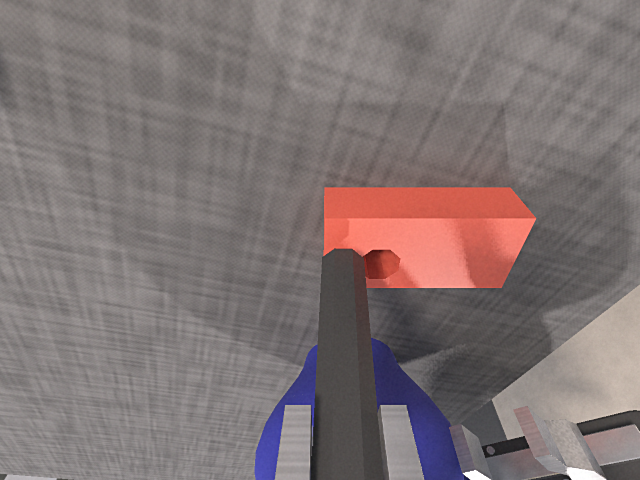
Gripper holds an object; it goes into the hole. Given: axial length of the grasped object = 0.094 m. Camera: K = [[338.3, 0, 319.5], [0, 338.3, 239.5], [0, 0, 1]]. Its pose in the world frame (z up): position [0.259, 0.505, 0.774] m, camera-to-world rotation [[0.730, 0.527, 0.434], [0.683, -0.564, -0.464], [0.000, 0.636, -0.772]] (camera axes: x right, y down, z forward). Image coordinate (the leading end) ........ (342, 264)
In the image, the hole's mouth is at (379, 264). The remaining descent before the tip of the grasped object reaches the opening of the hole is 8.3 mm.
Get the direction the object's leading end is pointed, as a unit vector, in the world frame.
[0.03, 0.03, -1.00]
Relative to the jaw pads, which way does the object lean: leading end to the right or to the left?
Right
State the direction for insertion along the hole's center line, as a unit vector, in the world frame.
[0.00, 0.00, -1.00]
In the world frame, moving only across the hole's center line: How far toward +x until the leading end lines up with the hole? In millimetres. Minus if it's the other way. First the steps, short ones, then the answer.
Move to the right ≈ 16.6 mm, along [0.60, 0.80, 0.00]
Move further from the camera ≈ 11.5 mm, along [0.80, -0.60, 0.00]
x: 16.6 × 0.6 + 11.5 × 0.8 = 19.2 mm
Final answer: 19.2
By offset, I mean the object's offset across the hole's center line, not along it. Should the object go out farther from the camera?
Yes
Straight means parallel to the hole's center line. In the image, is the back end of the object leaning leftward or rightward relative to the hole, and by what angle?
Leftward, 2°
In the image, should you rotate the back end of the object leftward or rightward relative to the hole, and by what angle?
Rightward, 2°
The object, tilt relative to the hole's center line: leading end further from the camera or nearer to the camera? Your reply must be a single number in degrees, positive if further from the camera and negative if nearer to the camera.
0
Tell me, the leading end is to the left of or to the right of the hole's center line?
Left
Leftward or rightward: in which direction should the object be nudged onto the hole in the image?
Rightward
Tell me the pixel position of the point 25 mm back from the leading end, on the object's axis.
(343, 308)
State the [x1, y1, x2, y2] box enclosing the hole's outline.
[358, 249, 400, 278]
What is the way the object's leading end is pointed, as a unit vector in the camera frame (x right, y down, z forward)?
[0.04, -0.63, 0.77]
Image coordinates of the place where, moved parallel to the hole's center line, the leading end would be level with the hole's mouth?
(341, 251)
